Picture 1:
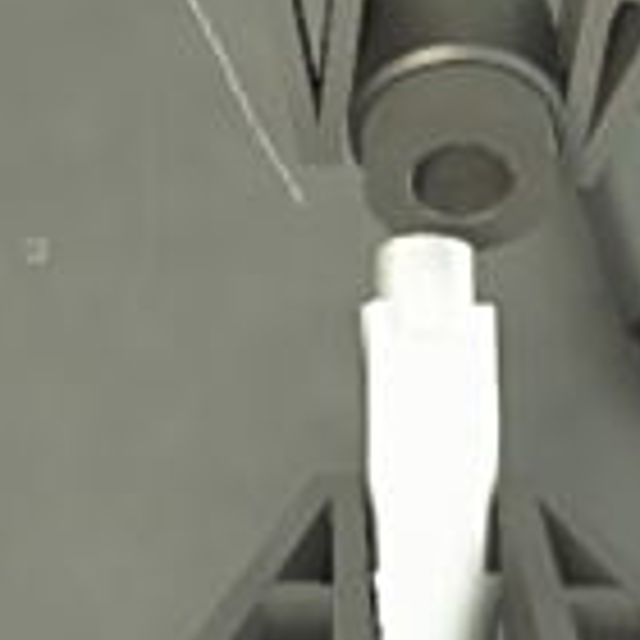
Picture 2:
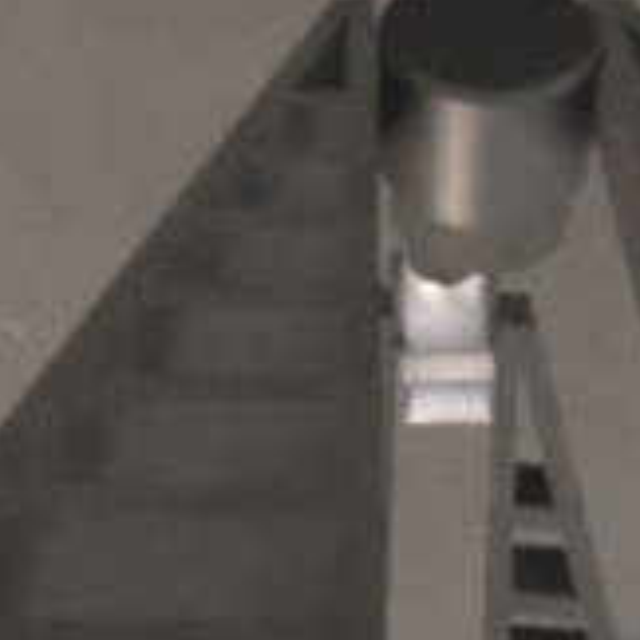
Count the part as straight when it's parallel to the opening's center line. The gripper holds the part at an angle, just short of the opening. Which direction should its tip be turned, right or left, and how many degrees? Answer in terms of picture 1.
Left, 2 degrees
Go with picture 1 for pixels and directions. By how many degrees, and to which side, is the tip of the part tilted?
2° to the right
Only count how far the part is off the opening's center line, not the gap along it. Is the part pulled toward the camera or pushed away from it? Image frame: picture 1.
pushed
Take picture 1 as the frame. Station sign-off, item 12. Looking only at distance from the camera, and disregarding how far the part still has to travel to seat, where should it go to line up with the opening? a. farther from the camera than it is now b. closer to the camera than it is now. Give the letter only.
b
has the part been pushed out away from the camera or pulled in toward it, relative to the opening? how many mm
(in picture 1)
pushed out away from the camera, 1 mm
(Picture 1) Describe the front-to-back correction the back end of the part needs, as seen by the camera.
Leaning toward the camera
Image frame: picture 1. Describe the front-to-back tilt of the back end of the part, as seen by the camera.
Leaning away from the camera
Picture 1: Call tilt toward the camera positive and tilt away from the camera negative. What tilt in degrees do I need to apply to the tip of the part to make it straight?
-25°
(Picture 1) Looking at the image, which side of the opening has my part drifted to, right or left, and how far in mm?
Left, 4 mm
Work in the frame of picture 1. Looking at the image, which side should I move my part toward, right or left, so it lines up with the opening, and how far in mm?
Right, 4 mm
